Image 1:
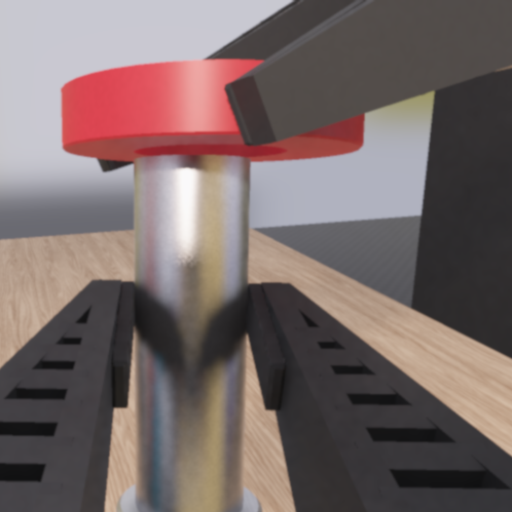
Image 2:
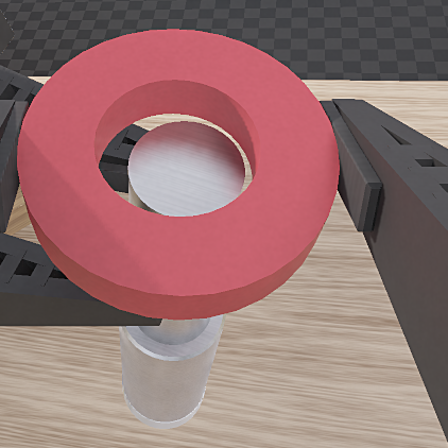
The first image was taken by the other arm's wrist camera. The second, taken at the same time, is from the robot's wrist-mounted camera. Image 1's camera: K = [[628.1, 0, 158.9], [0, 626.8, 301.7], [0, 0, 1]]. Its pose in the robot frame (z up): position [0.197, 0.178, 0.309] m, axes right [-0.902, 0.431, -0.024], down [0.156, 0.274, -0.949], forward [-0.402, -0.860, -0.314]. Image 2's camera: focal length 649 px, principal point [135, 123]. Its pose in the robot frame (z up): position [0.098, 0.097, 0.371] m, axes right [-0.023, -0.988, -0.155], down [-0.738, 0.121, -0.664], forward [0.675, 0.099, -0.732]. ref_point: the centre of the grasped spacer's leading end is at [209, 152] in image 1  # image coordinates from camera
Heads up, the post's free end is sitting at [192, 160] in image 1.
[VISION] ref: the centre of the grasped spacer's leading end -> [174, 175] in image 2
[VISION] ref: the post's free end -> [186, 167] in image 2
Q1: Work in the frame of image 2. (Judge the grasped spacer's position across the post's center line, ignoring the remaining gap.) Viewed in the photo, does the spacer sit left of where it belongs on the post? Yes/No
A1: Yes
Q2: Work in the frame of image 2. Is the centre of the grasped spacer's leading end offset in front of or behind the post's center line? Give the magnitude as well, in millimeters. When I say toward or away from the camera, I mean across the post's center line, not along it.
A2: In front, 2.0 mm
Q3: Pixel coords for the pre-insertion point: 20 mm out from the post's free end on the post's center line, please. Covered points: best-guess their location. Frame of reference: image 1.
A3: [193, 9]
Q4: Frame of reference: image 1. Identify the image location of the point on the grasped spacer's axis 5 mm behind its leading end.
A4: [210, 114]
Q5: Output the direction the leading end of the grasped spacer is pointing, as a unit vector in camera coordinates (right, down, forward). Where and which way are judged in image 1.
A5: [0.00, 0.99, 0.14]
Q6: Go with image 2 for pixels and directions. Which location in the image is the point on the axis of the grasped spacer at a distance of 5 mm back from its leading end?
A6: [176, 154]
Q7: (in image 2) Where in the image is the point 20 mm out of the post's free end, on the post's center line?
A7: [196, 72]
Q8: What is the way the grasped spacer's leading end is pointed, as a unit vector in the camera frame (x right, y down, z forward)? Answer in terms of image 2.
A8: [0.00, 0.60, 0.80]
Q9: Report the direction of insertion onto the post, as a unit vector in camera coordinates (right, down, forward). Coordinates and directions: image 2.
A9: [0.00, 0.60, 0.80]
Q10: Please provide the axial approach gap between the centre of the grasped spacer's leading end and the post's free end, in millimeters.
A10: 1.0 mm
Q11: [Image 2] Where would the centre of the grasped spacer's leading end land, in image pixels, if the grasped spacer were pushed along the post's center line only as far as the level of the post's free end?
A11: [174, 179]
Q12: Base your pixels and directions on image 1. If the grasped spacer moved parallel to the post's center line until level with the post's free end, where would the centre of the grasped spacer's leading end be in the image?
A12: [209, 159]
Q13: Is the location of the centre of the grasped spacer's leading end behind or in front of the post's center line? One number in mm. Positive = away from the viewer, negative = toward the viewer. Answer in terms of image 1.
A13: -0.7
